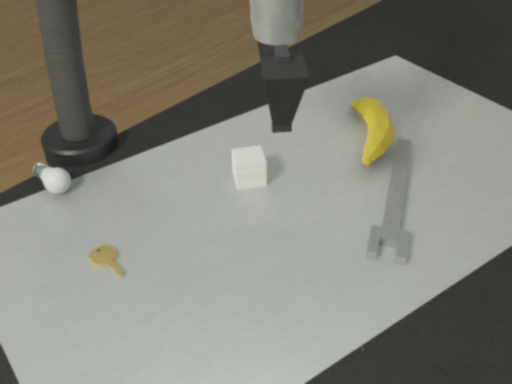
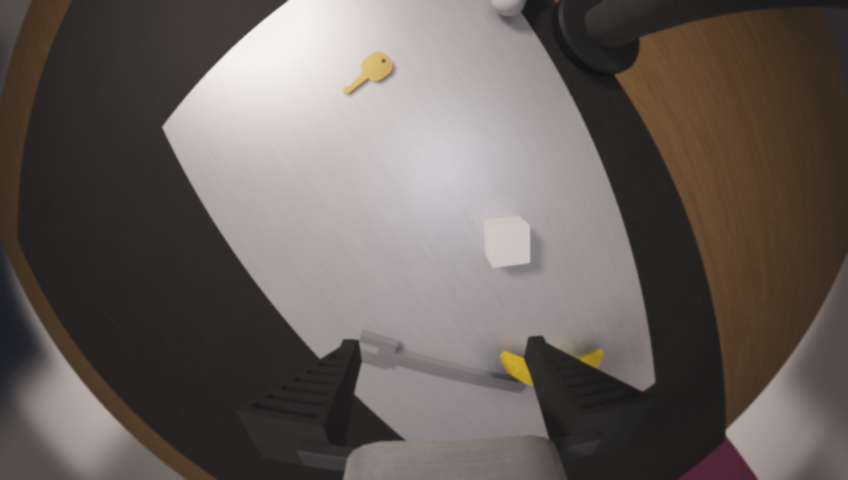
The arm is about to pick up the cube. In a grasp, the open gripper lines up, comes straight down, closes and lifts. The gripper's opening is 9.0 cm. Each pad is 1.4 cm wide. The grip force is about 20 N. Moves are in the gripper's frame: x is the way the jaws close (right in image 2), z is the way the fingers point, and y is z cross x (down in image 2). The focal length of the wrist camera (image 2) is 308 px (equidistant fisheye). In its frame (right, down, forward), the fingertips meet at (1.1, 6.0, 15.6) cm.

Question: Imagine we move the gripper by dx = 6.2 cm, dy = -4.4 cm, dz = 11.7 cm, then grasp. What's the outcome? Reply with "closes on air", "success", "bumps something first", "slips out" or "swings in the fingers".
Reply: success

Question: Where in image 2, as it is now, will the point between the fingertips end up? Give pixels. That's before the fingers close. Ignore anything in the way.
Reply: (510, 218)

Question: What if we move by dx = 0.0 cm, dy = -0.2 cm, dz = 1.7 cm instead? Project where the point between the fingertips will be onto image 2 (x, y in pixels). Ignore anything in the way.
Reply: (442, 331)

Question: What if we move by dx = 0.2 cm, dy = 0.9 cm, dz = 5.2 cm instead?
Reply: (442, 315)
